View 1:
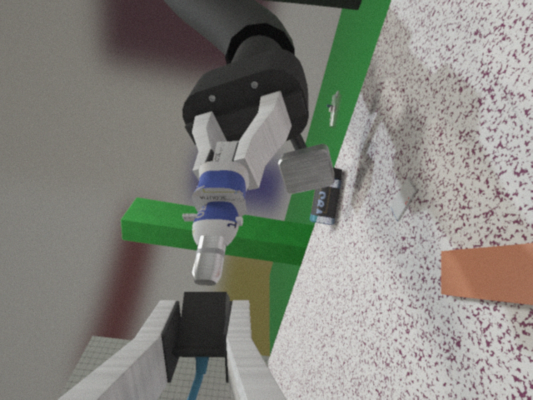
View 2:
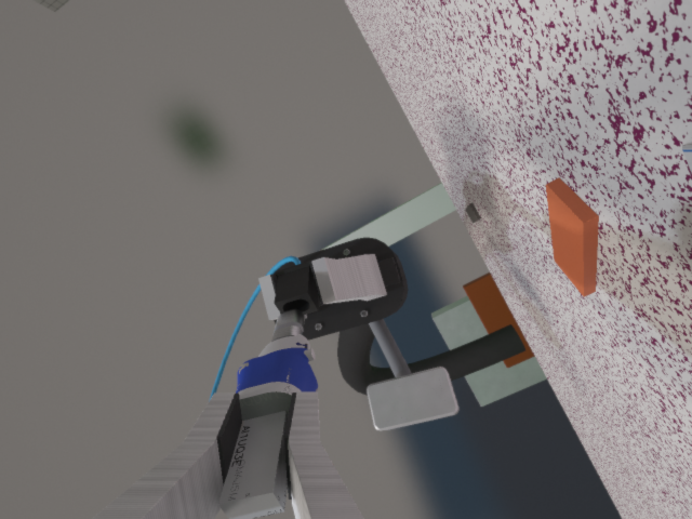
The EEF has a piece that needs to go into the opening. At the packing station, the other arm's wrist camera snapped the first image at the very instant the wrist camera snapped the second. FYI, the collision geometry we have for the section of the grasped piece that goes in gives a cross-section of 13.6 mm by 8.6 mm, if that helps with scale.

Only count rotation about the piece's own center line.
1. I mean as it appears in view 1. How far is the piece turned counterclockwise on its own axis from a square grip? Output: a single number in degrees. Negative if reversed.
-16.8
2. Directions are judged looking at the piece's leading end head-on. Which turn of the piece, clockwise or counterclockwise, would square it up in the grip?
counterclockwise
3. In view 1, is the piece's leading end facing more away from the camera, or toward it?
toward
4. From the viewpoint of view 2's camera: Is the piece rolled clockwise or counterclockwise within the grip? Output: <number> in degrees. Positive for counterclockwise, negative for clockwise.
+16.8
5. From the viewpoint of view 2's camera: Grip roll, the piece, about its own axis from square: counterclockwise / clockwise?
counterclockwise
